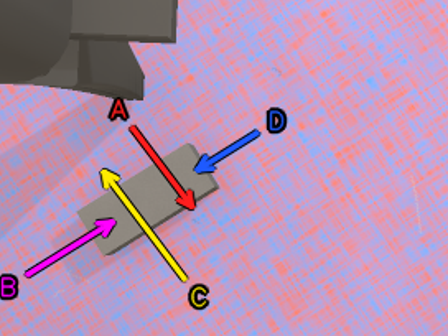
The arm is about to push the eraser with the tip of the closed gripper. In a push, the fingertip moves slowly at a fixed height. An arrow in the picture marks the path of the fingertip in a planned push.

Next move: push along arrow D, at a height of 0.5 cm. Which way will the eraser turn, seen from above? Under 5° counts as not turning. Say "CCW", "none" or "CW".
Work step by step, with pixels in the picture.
The push goes from [256, 133] to [198, 169].
In the picture, it goes mostly left.
The center of mass is at [149, 199].
The push's line passes through the center of mass.
Pushing left, through the center of mass, slides it with almost no turn.
Answer: none
